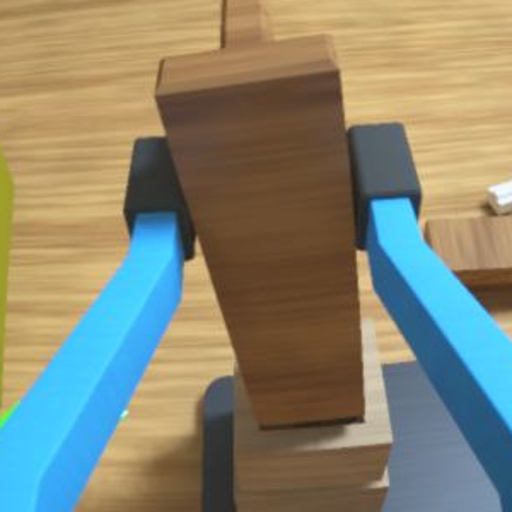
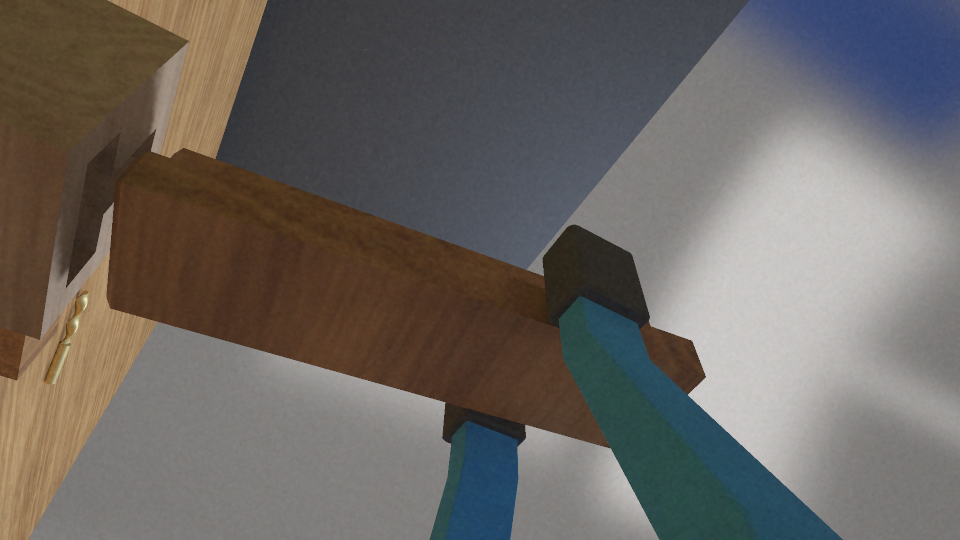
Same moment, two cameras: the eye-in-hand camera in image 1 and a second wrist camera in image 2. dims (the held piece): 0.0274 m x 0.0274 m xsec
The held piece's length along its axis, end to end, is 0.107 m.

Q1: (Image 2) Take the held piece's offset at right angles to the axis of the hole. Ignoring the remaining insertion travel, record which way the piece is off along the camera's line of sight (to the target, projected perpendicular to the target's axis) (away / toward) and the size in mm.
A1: Toward, 1.0 mm
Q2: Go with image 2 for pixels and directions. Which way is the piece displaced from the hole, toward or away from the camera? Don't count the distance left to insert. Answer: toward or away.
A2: toward
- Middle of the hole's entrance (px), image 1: x=308, y=383
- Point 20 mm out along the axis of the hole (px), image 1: x=309, y=344
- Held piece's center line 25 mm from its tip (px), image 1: x=300, y=327
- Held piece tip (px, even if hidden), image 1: x=309, y=378
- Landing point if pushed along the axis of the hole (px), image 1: x=308, y=387
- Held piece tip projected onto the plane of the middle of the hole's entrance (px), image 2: x=113, y=188
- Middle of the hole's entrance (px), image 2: x=117, y=184
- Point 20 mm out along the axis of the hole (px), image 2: x=231, y=231
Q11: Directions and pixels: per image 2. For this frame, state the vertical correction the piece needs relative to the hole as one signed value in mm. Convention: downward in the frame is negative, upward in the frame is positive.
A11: +0.9 mm
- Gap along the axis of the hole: 5.0 mm
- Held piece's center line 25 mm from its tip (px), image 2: x=285, y=247
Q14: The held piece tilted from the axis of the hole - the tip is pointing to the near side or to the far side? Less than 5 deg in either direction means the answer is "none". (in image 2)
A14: none
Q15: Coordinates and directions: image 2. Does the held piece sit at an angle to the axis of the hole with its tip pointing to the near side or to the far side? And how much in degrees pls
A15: 3 deg to the far side
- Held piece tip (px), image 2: x=144, y=201
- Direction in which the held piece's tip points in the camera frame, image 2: [-0.91, -0.32, -0.26]
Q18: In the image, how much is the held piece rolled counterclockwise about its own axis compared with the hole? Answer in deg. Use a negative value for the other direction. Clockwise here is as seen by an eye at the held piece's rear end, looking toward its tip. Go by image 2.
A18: -1
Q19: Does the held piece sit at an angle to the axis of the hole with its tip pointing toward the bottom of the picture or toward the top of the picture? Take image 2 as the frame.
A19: Down
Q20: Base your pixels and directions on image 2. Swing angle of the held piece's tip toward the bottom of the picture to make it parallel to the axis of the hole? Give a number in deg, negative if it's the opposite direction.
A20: -5
